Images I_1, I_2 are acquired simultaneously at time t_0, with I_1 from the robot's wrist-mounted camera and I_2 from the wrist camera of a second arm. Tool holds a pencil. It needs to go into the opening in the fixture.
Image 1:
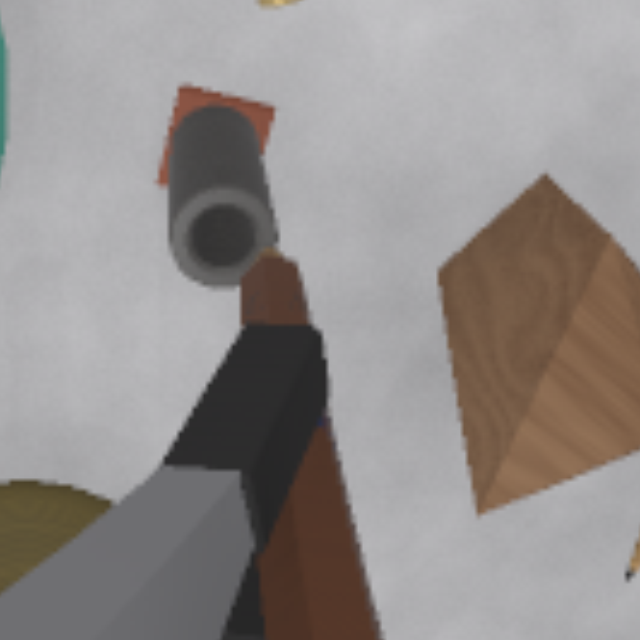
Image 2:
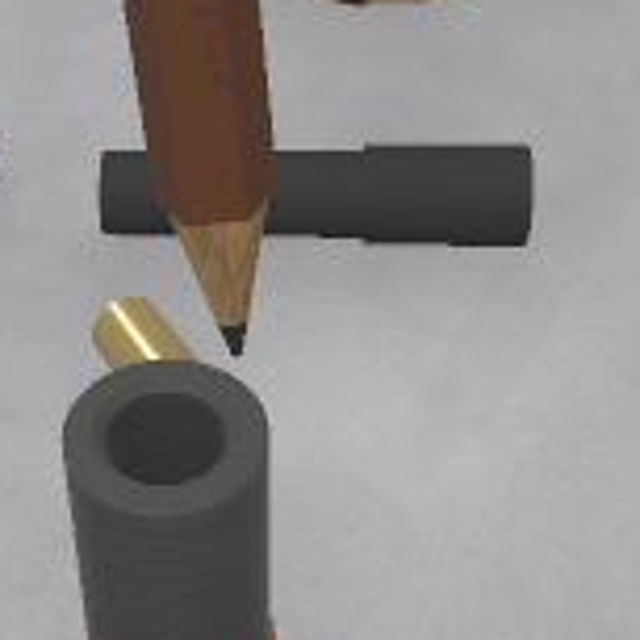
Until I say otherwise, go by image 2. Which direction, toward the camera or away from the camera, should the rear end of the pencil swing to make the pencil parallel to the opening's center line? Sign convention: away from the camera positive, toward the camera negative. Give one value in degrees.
-6
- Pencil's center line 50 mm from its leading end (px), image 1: (285, 388)
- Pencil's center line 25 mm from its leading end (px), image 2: (203, 100)
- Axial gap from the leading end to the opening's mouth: 6.2 mm
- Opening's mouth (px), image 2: (164, 431)
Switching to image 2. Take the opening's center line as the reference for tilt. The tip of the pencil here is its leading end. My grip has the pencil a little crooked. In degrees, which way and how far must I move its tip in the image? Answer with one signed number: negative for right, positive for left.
4°
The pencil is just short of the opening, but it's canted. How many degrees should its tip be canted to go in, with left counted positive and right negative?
+4°
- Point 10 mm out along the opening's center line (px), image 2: (159, 349)
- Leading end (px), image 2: (236, 353)
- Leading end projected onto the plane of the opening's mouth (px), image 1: (265, 230)
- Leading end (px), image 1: (268, 247)
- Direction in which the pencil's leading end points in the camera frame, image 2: [0.15, 0.76, 0.64]
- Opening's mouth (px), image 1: (223, 239)
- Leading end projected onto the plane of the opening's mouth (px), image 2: (237, 403)
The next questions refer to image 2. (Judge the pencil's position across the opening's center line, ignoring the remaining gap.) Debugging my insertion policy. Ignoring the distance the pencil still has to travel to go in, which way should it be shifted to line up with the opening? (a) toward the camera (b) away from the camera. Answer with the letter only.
a
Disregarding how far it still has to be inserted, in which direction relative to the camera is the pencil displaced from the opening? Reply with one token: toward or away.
away
